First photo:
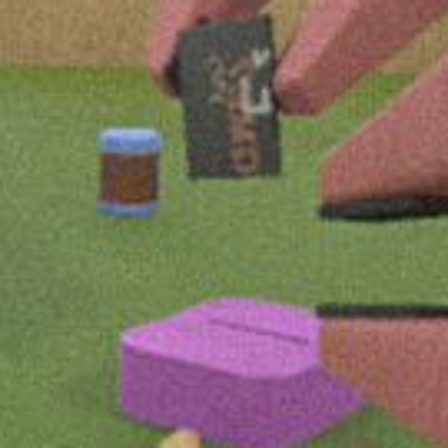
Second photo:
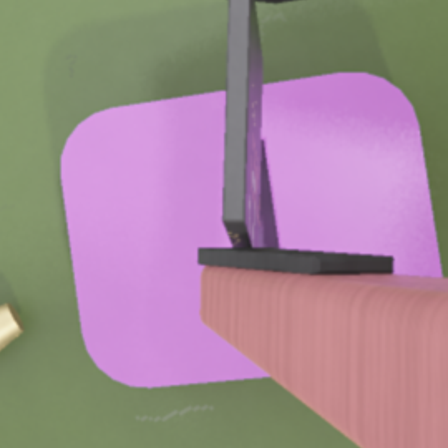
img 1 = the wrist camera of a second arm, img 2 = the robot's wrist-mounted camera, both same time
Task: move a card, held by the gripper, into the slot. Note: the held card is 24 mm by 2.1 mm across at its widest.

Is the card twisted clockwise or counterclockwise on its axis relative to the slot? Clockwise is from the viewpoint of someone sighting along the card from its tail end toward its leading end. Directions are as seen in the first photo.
clockwise
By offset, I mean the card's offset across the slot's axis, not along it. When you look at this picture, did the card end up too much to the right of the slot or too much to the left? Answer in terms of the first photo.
left
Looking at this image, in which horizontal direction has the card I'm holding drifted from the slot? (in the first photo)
To the left.
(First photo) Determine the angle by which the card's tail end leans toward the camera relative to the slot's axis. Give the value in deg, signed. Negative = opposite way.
-5
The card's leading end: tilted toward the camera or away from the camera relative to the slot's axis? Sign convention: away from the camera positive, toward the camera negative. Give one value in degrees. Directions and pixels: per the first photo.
-5
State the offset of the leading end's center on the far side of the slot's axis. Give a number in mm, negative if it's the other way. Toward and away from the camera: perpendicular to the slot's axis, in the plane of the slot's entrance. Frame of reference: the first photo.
4.2
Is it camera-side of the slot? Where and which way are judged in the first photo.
No.
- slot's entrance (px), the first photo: (256, 330)
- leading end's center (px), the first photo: (233, 178)
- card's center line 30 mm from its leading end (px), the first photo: (223, 31)
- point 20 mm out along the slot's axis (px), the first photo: (262, 237)
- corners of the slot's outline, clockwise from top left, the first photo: (202, 320), (210, 317), (314, 340), (306, 343)
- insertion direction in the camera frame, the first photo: [-0.01, 0.96, 0.27]
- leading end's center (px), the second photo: (251, 162)
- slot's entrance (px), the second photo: (265, 229)
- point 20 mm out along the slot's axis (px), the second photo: (261, 229)
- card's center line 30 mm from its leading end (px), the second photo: (238, 100)
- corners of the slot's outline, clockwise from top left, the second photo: (240, 142), (263, 139), (290, 318), (266, 320)
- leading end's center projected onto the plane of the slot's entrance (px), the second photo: (259, 173)
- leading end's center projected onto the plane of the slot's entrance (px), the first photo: (226, 322)
